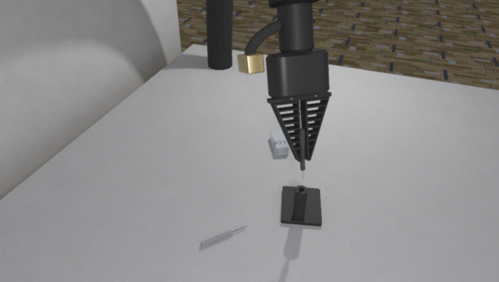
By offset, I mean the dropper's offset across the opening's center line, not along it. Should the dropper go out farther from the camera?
No
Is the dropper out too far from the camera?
Yes
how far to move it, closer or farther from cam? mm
closer, 14.0 mm
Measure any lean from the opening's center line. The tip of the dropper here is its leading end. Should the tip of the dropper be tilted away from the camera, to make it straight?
No
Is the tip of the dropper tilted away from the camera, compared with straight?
Yes
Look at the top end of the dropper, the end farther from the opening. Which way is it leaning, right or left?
Left
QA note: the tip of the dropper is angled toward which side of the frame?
Right
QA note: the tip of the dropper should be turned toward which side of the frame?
Left
